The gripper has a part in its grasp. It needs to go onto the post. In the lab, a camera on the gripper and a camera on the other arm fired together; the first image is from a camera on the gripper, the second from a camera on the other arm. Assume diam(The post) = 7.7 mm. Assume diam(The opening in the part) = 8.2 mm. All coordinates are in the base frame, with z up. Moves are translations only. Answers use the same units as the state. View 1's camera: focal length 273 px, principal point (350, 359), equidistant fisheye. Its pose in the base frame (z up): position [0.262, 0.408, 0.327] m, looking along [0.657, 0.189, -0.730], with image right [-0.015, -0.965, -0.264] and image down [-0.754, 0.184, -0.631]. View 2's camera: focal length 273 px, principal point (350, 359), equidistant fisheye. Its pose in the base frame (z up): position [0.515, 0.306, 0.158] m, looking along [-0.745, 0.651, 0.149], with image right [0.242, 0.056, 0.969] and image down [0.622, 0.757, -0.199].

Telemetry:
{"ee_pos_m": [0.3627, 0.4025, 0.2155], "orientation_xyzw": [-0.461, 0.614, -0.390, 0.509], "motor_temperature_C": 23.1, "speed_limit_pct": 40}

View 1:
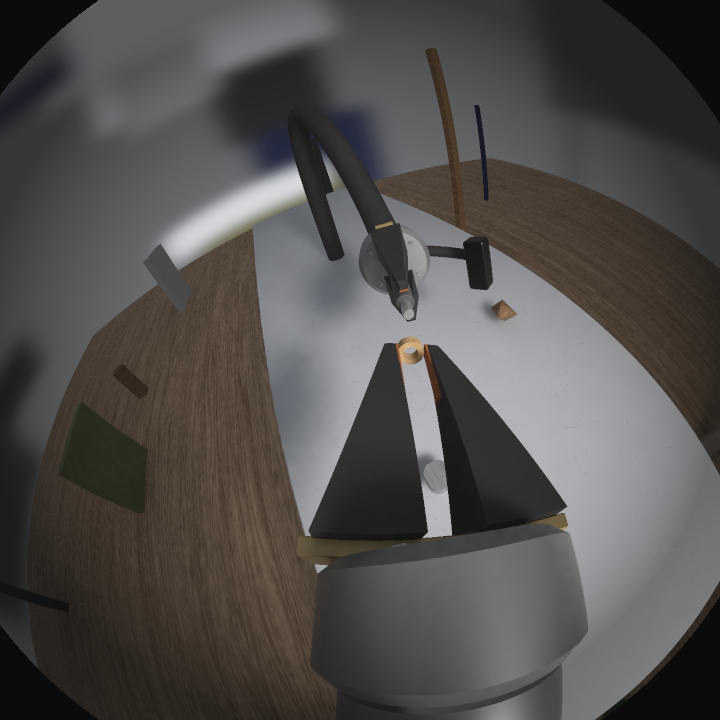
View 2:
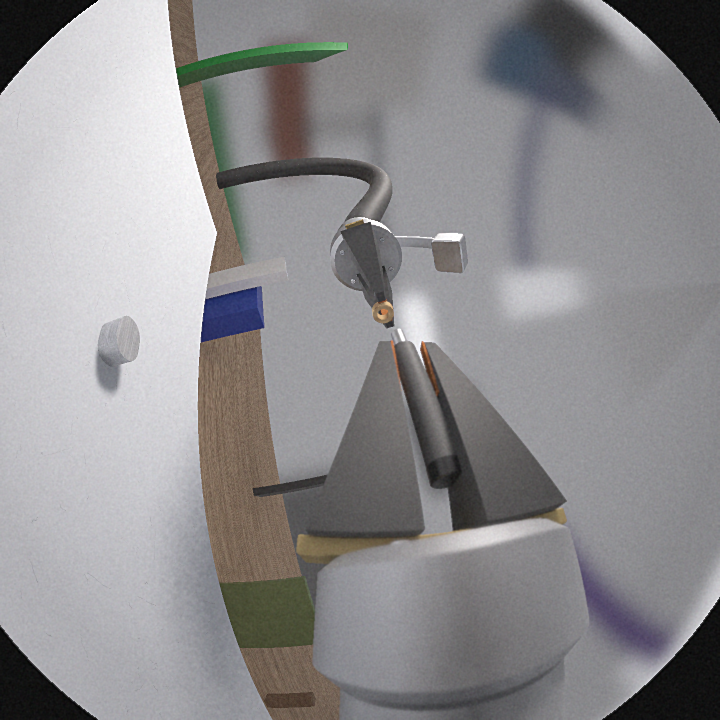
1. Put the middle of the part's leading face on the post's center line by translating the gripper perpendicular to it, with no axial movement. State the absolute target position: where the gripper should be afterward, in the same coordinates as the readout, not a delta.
[0.3631, 0.3989, 0.2182]
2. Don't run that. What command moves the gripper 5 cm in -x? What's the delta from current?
[-0.0500, 0.0000, 0.0000]
